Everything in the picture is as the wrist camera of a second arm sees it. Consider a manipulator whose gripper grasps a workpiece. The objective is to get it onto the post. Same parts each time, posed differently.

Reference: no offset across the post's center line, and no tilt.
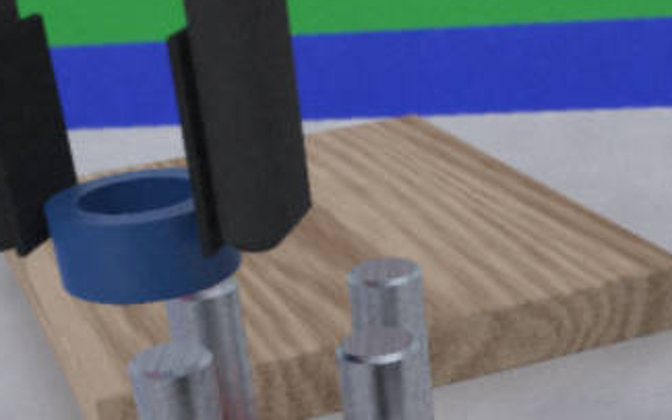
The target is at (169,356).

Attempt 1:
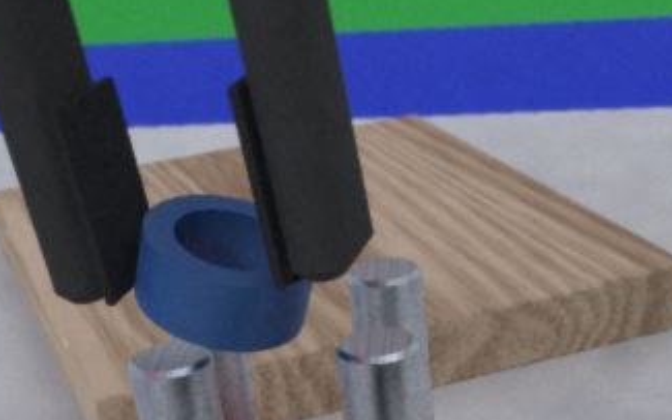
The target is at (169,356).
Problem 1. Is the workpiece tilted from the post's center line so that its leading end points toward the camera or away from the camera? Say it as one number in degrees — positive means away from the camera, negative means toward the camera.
13

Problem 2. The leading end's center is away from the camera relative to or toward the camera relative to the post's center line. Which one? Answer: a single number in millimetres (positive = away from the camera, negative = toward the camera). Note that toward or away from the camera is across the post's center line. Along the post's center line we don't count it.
4.8

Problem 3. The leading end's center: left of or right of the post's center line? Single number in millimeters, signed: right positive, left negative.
7.4

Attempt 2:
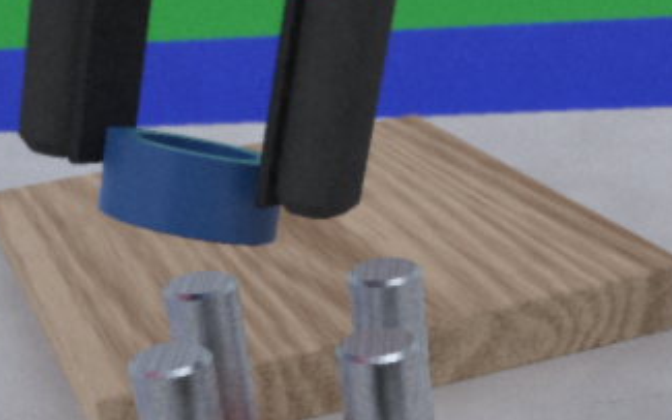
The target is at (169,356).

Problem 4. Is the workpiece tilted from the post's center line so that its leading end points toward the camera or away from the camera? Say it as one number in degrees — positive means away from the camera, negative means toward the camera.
-8

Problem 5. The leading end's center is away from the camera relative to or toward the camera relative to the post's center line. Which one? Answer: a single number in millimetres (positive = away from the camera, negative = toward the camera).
4.9

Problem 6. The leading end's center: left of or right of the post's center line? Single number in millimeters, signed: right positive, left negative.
5.1

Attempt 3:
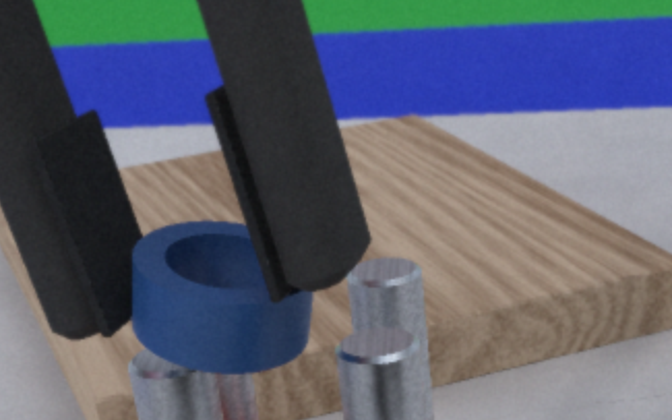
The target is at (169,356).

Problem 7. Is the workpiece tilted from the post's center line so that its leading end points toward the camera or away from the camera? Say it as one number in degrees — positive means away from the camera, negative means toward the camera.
9

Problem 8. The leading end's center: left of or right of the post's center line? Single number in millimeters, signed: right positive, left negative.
6.8

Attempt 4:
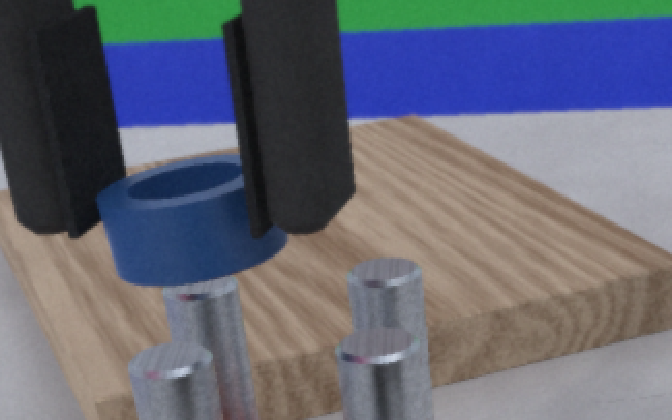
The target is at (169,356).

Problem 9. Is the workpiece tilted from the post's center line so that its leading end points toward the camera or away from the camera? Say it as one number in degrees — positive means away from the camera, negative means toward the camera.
-2

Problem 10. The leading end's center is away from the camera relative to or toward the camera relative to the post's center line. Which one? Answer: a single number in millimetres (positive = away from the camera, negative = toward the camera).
4.4

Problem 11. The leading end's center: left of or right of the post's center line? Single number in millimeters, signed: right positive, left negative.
6.3

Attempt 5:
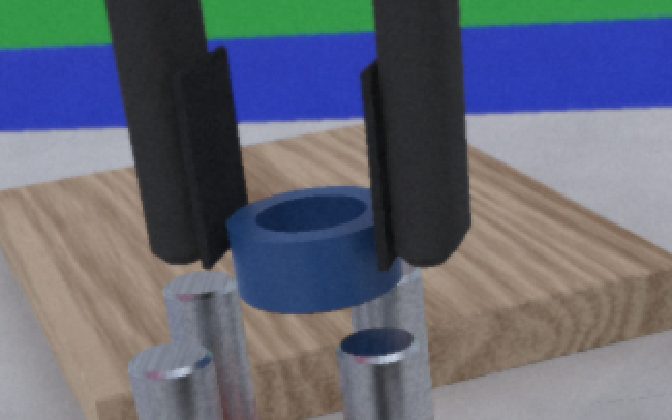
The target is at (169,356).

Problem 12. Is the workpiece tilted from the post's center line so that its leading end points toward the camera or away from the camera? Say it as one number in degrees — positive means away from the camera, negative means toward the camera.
0

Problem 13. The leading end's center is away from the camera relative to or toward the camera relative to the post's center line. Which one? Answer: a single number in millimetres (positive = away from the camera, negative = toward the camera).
9.3

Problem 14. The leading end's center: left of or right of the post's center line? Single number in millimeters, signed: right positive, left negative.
20.4

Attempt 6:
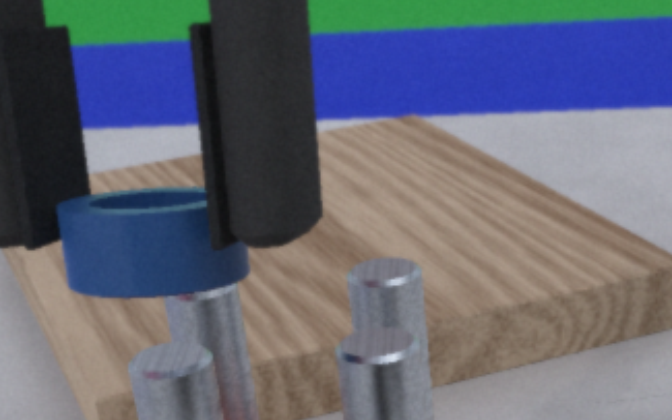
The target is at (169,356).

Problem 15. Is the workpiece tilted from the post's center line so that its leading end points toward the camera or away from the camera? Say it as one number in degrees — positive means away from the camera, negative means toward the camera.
-8

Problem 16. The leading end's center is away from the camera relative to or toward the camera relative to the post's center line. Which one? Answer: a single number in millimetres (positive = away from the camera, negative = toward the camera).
-1.1

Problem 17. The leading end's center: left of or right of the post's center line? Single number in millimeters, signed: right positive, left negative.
0.6

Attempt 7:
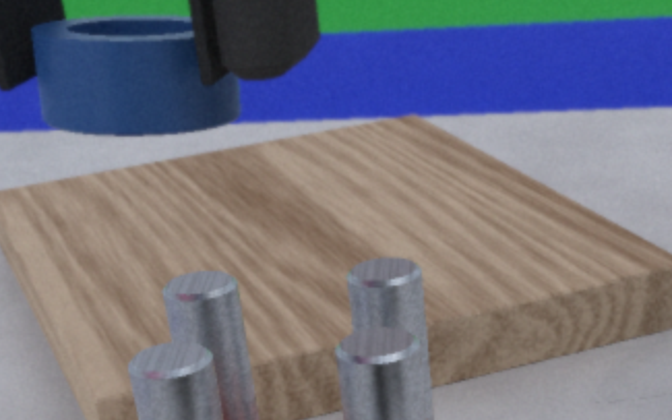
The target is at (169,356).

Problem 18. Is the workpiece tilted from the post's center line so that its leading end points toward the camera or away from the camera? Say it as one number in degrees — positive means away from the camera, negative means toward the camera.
-3

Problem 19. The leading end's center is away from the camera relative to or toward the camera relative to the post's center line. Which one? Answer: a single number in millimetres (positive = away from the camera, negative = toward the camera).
-4.0

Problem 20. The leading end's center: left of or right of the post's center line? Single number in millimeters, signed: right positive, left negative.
2.1
